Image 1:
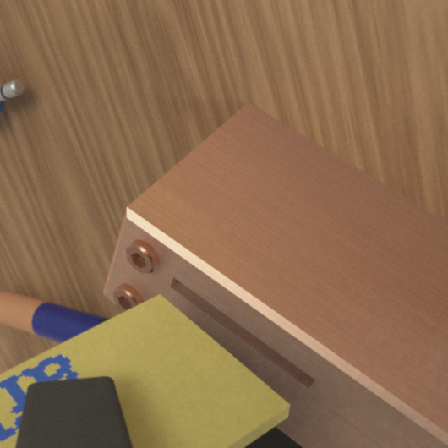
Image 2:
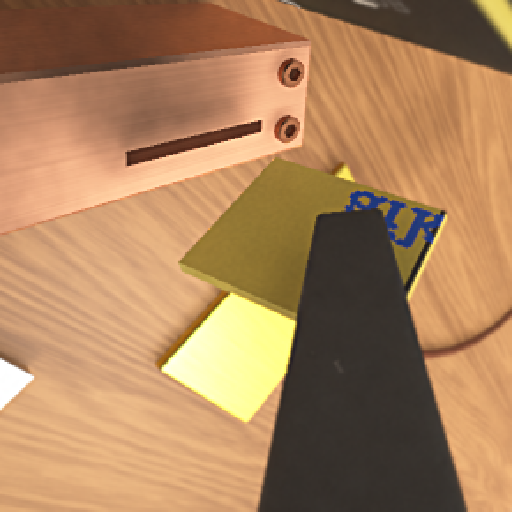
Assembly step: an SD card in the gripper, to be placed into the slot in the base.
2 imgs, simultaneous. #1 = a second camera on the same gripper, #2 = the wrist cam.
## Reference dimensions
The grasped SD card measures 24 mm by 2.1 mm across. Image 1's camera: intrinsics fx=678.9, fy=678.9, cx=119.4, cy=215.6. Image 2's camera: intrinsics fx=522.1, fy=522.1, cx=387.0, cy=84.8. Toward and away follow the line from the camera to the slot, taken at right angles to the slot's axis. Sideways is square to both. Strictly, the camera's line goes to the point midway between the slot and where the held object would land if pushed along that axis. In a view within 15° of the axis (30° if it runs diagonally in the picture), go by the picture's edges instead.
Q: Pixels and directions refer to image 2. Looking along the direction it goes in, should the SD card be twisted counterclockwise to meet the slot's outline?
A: No.
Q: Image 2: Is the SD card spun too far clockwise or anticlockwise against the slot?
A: anticlockwise
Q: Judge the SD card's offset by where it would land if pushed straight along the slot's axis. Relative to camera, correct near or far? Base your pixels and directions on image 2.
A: Near
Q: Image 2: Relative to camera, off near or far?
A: Far
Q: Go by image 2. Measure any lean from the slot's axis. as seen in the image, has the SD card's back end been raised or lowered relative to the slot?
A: it's been raised.
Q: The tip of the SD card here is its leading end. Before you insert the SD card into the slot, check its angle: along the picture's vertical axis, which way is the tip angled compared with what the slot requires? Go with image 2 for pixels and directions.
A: Down
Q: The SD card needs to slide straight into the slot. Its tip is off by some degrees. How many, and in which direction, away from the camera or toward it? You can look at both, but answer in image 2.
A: 11.8 degrees, toward the camera.
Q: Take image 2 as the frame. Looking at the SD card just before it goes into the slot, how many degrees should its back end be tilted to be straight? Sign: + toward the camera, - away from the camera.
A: +11.8°
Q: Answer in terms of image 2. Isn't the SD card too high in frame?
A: No
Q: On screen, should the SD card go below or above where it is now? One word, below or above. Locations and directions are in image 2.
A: above
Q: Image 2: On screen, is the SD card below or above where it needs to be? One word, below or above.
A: below
